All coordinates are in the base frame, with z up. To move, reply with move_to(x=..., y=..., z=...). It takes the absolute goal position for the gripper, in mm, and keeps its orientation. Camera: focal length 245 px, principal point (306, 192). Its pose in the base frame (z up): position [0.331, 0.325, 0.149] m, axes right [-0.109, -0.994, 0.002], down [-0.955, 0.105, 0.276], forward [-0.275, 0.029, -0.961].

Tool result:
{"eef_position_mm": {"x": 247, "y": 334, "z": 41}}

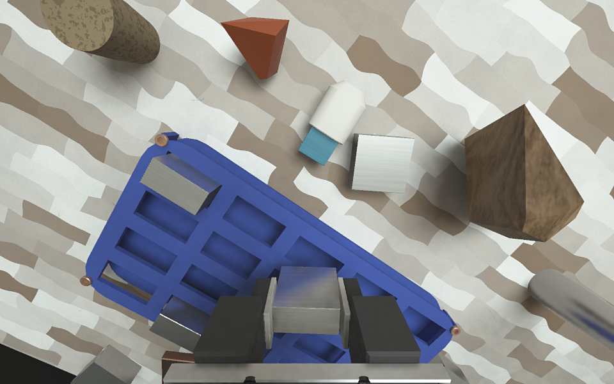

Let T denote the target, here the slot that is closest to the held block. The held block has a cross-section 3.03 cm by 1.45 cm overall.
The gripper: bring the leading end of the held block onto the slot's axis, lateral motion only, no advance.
move_to(x=252, y=330, z=41)
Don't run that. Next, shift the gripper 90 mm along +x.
move_to(x=337, y=334, z=41)
